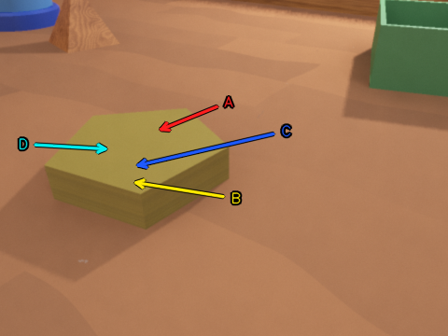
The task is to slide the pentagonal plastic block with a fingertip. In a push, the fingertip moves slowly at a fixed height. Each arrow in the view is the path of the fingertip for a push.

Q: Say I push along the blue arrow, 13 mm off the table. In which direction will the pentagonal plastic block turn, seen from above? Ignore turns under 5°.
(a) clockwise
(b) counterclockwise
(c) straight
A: a
